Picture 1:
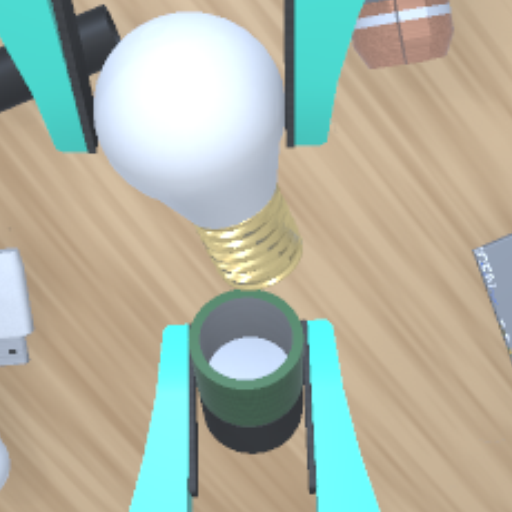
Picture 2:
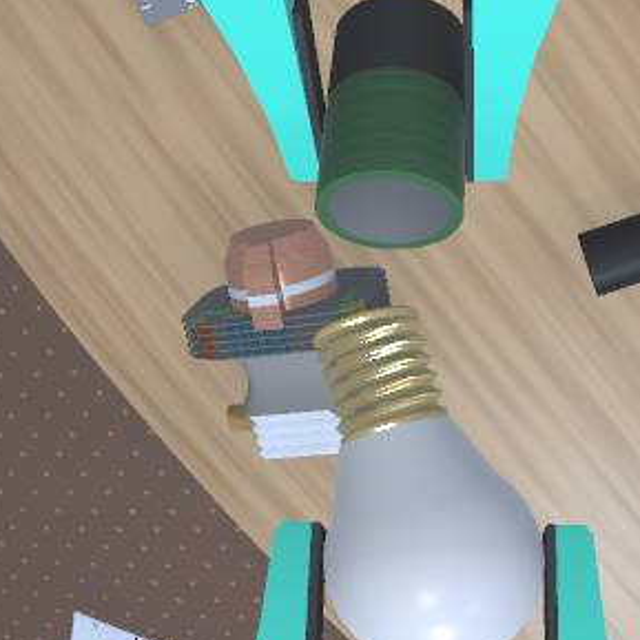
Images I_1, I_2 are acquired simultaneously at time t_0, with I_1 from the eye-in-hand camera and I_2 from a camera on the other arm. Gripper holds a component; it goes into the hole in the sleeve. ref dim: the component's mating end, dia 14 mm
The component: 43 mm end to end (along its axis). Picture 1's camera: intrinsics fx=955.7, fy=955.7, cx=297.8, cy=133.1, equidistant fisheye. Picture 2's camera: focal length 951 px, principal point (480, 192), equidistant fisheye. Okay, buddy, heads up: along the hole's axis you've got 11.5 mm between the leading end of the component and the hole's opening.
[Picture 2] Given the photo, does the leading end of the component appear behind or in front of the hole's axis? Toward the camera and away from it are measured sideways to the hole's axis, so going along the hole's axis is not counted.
Behind
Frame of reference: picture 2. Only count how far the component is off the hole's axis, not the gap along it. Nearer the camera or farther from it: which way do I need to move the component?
Nearer the camera.
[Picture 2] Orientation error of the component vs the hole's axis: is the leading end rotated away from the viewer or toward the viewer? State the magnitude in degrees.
Toward, 11°
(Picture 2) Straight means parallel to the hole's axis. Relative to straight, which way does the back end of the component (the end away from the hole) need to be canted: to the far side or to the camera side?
Camera side
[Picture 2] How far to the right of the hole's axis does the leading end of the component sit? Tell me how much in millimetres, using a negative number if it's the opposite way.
-2.1
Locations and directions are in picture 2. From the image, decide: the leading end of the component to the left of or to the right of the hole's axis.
Left
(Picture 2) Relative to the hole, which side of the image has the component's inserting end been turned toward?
Left
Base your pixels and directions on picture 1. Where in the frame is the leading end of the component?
(261, 258)
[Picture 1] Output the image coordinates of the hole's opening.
(245, 337)
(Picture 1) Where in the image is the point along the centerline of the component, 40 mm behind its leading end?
(161, 49)
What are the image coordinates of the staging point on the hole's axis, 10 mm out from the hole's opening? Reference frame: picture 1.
(243, 306)
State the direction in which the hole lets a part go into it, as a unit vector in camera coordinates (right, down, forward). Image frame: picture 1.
[0.00, 0.64, 0.77]
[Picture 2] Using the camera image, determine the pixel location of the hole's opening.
(389, 212)
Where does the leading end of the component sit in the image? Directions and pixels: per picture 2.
(364, 324)
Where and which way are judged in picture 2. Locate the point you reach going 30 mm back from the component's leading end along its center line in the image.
(434, 561)
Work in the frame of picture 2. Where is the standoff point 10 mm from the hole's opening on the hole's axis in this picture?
(385, 285)
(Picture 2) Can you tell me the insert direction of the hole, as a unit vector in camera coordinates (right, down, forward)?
[0.00, -0.84, 0.54]
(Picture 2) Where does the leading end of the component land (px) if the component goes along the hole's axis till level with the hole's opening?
(370, 243)
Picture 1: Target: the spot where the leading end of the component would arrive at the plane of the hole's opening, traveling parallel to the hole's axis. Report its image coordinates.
(263, 296)
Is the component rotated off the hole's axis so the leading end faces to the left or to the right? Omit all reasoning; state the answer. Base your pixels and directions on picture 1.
Right
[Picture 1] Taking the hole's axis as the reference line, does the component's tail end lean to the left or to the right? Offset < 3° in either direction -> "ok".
Left
